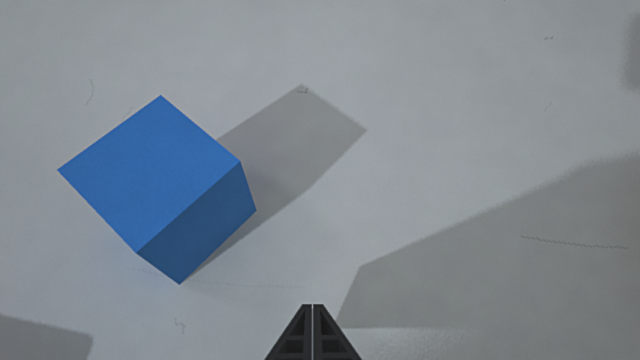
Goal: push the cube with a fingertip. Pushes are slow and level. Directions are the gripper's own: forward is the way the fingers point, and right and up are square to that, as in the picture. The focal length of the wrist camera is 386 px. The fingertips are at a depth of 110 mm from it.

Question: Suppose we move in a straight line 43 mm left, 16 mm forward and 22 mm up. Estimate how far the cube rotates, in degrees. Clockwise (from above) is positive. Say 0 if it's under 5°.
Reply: 16
